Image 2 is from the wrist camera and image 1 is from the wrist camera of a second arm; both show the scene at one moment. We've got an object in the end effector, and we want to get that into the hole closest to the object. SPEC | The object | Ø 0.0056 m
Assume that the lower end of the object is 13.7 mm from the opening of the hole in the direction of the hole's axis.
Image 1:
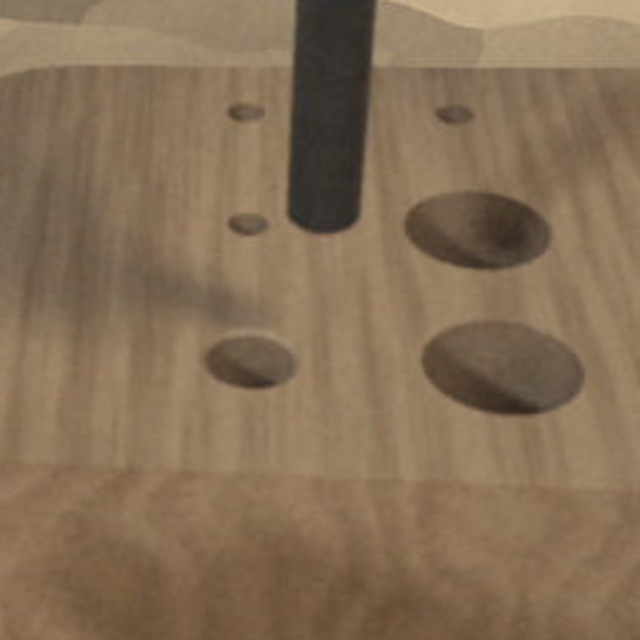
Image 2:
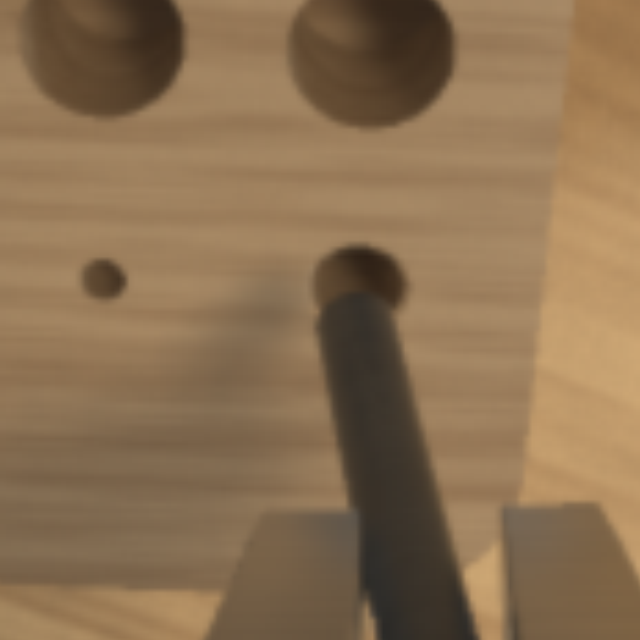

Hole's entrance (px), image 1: (250, 357)
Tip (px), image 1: (322, 216)
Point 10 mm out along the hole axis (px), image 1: (256, 258)
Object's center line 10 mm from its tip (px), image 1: (329, 113)
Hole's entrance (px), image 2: (357, 289)
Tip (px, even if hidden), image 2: (354, 322)
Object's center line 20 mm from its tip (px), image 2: (392, 491)
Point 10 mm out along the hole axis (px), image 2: (358, 355)
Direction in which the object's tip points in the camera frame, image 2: [-0.23, -0.48, 0.85]
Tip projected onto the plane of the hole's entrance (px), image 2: (353, 233)
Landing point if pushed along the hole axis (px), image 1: (311, 356)
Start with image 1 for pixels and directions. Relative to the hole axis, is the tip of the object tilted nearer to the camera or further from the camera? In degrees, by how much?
6 degrees further
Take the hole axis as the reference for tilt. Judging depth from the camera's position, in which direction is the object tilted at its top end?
Toward the camera's position
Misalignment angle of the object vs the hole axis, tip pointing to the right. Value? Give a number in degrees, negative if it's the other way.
1
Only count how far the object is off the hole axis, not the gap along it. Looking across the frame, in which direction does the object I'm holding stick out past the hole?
To the right.
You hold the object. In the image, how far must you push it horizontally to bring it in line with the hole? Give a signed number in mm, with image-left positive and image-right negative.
+4.8 mm
